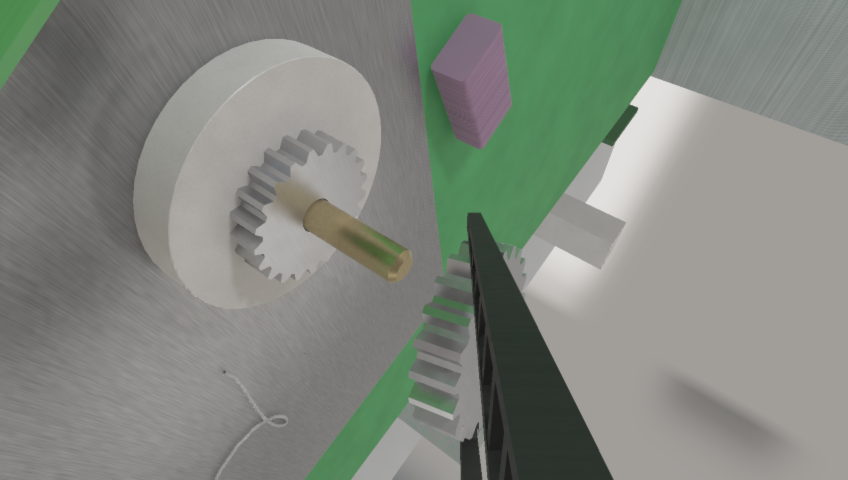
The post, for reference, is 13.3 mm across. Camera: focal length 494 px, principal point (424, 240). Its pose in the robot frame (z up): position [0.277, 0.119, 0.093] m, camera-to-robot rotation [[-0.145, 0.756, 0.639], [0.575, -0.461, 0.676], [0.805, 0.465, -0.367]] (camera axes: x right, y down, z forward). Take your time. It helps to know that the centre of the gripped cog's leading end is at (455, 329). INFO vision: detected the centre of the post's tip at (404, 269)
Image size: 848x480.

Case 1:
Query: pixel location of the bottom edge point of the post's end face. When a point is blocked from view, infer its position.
(397, 280)

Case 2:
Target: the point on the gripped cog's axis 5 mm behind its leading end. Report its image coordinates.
(470, 334)

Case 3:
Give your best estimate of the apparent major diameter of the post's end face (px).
27 px

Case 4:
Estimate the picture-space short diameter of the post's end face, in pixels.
10 px

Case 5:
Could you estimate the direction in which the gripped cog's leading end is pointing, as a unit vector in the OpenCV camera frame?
[-0.88, -0.21, 0.42]

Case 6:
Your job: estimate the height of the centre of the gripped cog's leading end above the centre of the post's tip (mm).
28 mm

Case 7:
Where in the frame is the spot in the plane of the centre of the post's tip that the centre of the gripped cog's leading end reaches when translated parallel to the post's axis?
(383, 283)

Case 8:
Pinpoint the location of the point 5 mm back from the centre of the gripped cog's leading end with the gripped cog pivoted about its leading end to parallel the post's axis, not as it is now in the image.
(468, 338)

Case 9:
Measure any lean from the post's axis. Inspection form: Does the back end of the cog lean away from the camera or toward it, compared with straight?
The back end leans 6° toward the camera.

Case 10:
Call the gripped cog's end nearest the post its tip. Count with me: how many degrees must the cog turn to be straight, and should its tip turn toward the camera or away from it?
6 degrees, toward the camera.

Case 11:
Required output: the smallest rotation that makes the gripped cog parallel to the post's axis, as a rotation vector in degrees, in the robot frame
[7, 14, 0]

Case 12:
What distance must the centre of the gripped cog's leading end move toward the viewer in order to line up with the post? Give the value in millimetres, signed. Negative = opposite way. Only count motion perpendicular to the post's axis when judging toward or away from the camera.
-9

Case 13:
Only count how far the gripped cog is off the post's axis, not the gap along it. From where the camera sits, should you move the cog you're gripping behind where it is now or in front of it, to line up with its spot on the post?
Behind

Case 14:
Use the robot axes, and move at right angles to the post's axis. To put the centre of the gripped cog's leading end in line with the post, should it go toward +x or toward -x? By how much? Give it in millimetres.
+x, 2 mm

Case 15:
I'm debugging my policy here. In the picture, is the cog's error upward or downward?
Downward

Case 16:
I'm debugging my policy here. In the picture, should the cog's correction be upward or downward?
Upward

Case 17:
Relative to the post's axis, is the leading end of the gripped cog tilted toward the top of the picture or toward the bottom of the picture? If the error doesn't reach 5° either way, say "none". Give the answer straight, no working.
Down

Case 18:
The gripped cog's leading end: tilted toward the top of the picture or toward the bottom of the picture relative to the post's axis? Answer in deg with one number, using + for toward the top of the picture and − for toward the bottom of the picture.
-14

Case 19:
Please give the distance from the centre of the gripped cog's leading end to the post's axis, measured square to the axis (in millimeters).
12 mm
